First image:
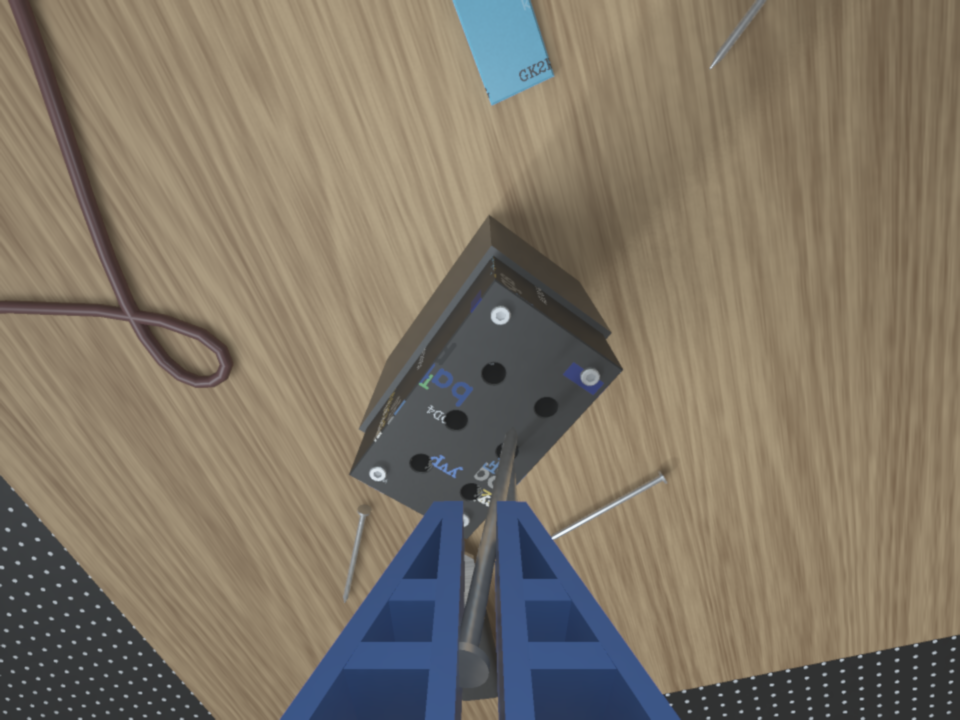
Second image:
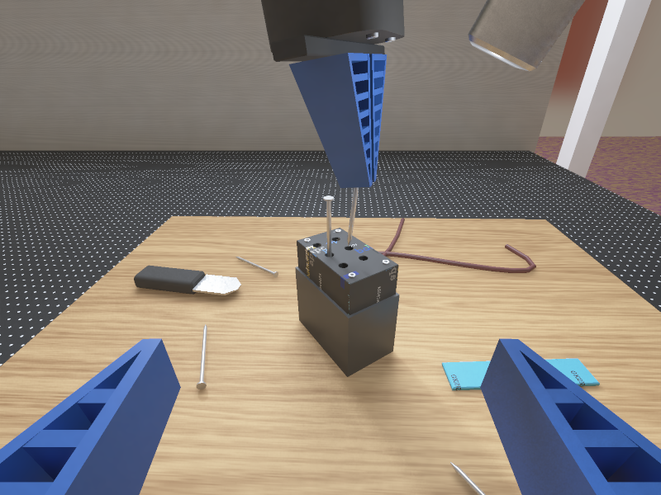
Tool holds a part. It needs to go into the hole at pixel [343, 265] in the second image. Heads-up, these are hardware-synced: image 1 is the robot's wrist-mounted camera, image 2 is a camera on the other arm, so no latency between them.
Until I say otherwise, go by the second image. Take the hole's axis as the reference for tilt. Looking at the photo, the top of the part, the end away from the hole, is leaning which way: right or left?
right
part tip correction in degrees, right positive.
6
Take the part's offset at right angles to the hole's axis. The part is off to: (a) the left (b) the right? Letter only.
b
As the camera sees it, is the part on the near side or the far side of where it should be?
the far side
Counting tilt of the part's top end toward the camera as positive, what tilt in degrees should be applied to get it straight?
7°
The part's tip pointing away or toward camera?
toward
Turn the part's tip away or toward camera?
away
